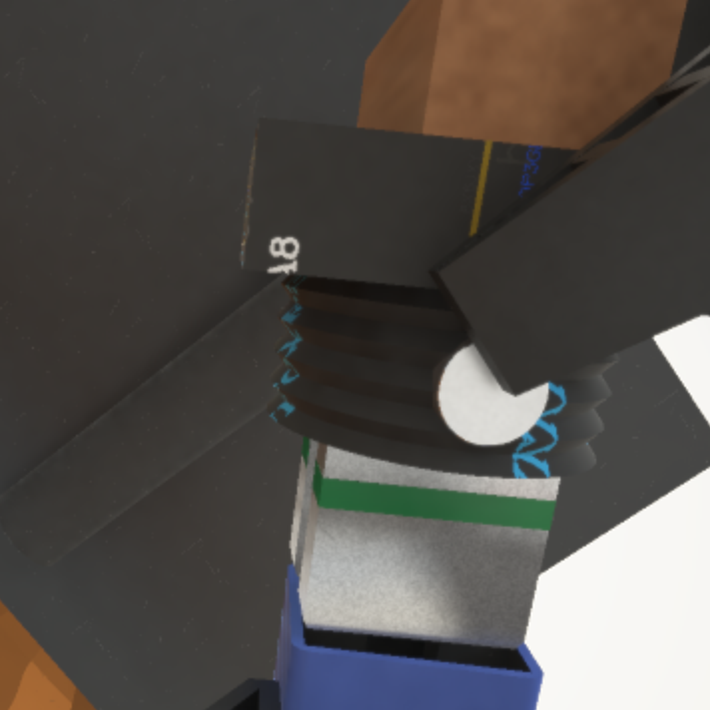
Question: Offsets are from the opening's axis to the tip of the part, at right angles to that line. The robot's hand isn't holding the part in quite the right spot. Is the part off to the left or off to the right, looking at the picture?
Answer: It's off to the left.
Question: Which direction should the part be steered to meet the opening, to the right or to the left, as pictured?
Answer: It should be steered to the right.
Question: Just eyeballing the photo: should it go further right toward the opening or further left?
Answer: It should go further right.
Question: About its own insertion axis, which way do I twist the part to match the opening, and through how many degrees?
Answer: Clockwise, through 2.6 degrees.
